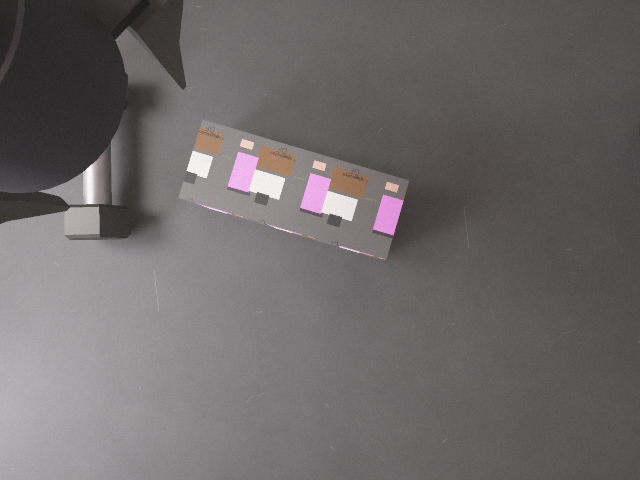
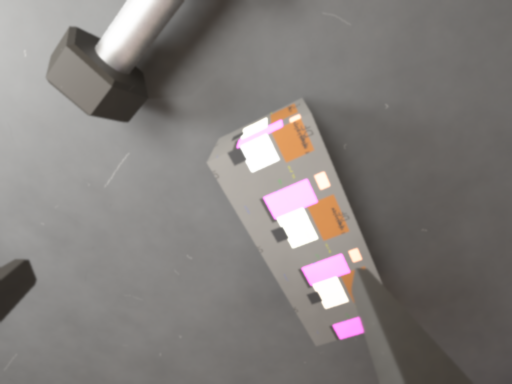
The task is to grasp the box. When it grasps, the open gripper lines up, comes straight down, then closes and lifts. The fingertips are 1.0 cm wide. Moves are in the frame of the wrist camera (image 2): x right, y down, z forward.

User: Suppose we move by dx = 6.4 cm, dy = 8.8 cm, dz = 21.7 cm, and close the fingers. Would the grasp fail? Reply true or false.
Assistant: true

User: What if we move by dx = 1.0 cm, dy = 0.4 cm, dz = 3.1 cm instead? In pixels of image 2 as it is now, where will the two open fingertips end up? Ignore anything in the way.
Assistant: (113, 259) and (354, 266)

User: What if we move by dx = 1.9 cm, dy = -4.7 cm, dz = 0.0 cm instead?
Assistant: (96, 115) and (418, 119)

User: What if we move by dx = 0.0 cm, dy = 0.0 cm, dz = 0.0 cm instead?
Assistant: (33, 270) and (353, 279)

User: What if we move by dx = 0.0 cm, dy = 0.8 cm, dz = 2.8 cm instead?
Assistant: (84, 272) and (330, 279)

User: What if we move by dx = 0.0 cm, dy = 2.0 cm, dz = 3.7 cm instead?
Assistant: (95, 294) and (325, 301)

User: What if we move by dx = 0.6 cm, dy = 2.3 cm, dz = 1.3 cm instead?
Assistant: (76, 325) and (357, 334)

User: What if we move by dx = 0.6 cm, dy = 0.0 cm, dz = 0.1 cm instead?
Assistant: (53, 268) and (370, 277)

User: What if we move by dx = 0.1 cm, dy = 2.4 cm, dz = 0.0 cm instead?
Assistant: (36, 349) and (356, 361)
